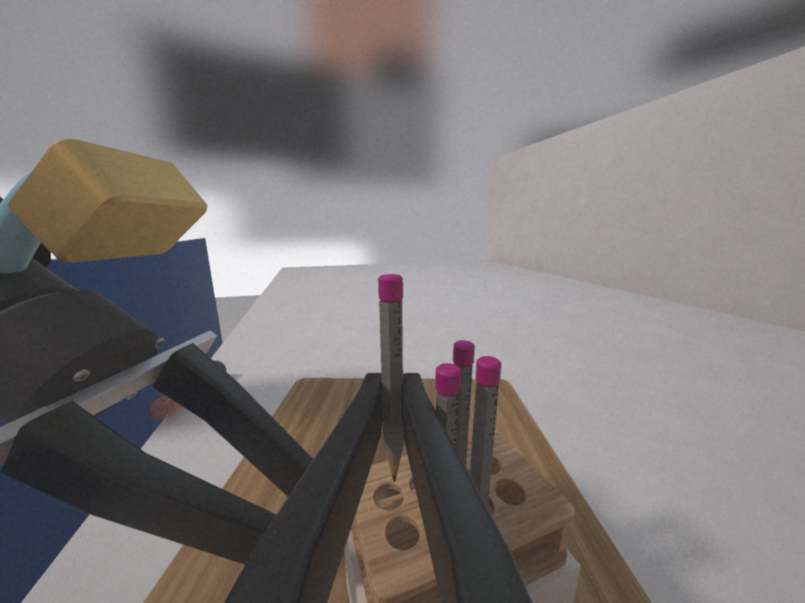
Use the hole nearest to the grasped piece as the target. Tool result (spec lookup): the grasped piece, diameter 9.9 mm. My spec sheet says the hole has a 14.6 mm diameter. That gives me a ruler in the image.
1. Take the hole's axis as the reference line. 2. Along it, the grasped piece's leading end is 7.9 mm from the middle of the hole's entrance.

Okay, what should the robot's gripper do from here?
Shift the grasped piece 2.6 mm left. Then guide it straight in.
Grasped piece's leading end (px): [394, 481]
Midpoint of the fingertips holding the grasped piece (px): [393, 394]
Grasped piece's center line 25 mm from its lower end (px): [393, 436]
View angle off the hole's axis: 42.6°
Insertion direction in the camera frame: [0.00, 0.97, 0.26]
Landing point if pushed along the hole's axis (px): [394, 494]
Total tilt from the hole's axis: 0.5°
